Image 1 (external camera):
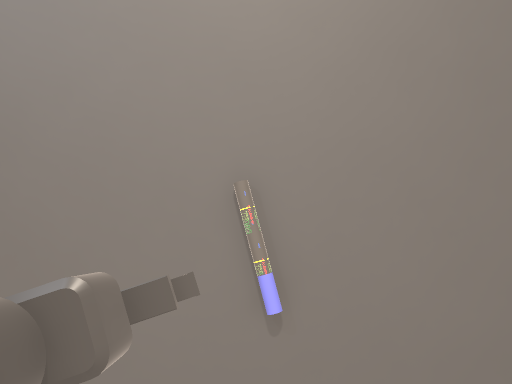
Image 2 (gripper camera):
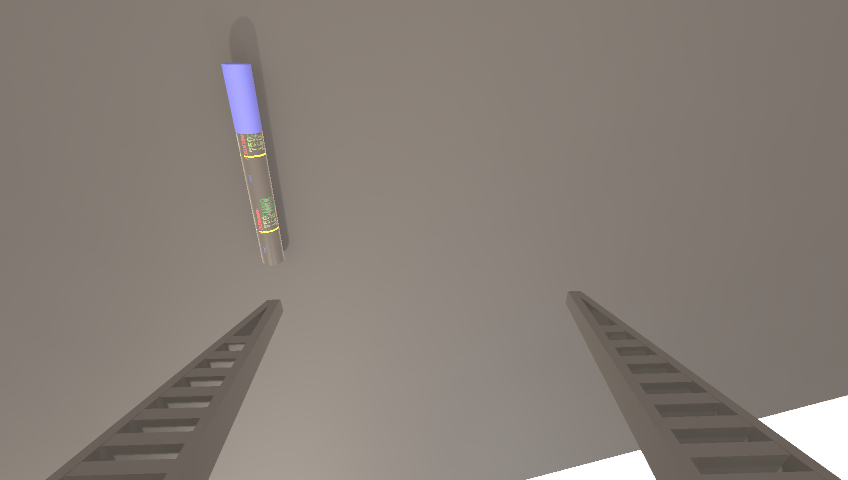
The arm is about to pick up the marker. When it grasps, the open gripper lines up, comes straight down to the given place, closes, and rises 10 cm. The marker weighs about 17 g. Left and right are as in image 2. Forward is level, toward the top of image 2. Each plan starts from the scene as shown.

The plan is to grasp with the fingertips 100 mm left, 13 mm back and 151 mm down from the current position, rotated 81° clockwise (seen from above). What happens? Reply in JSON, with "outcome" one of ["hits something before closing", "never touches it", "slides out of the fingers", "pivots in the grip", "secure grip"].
{"outcome": "hits something before closing"}

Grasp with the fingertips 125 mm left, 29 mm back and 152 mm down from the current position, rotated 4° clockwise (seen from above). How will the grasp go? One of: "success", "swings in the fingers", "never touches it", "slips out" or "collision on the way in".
success

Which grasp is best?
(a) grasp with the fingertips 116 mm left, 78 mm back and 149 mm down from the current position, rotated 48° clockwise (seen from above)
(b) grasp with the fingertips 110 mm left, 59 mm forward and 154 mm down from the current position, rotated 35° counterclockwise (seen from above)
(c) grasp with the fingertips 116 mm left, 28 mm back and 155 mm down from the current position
(c)

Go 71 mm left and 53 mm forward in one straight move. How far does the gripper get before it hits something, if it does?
All the way

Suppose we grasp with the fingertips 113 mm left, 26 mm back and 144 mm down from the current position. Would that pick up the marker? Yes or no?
No

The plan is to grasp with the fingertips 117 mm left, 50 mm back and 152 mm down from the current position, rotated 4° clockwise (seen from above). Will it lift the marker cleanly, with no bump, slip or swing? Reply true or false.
true
